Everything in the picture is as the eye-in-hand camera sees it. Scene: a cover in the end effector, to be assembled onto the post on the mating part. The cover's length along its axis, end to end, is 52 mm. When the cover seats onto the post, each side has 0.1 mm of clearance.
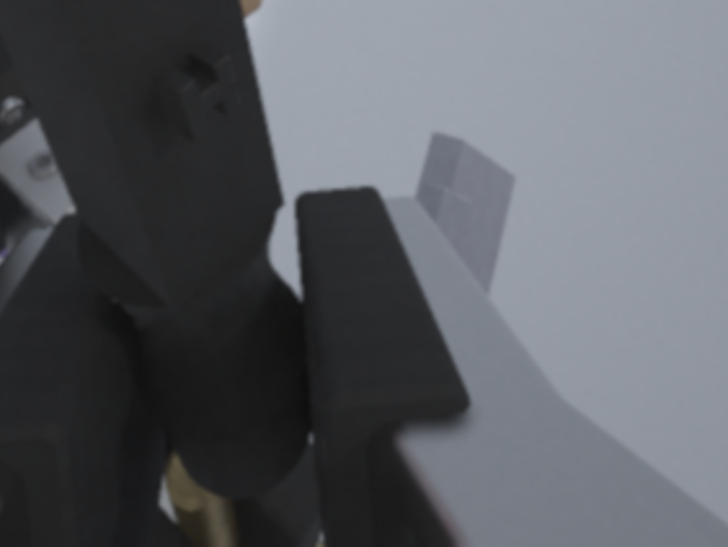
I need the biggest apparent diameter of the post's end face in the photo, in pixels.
57 px
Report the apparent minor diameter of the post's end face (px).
46 px
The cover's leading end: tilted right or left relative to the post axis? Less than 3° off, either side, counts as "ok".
Right
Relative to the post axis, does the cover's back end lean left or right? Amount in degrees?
Left, 5°
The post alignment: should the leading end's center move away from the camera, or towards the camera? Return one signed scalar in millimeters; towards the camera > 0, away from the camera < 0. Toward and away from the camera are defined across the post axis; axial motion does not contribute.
-2.1
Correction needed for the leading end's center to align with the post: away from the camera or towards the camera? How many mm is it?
Away, 2.1 mm
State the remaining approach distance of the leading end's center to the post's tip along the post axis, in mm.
11.7 mm
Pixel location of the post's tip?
(194, 469)
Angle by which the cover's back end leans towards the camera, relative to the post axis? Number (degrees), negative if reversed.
-4
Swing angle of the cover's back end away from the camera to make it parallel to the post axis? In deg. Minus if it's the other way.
-4
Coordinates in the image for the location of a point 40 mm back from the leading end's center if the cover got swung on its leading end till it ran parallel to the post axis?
(194, 89)
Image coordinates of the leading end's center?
(244, 414)
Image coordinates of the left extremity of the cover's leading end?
(174, 443)
